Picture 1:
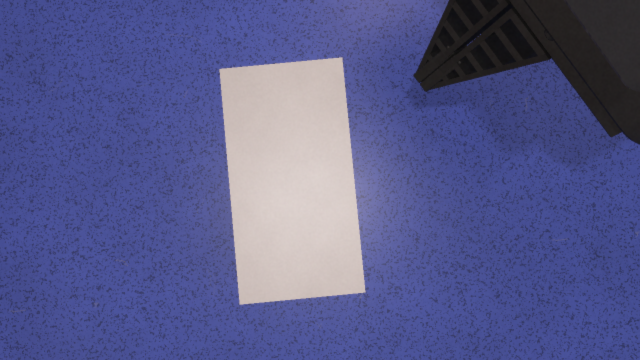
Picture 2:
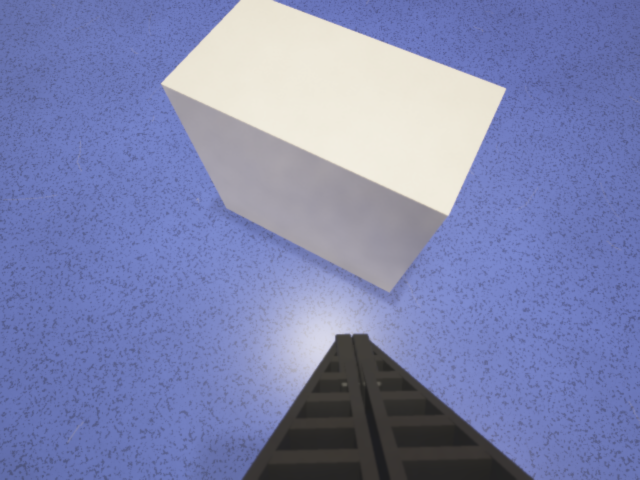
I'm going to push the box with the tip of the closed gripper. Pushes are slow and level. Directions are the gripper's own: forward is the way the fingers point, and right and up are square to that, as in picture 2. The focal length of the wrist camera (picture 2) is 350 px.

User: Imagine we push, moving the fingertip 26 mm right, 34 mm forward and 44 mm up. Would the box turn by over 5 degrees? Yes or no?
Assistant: Yes

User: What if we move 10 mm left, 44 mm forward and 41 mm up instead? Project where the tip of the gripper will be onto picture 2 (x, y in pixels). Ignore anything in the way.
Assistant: (314, 197)

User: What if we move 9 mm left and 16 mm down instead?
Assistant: (321, 396)

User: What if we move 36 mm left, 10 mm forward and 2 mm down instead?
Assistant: (239, 342)

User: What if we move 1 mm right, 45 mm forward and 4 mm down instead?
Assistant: (343, 300)

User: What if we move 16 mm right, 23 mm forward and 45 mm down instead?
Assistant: (385, 417)

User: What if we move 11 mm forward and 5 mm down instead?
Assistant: (348, 345)
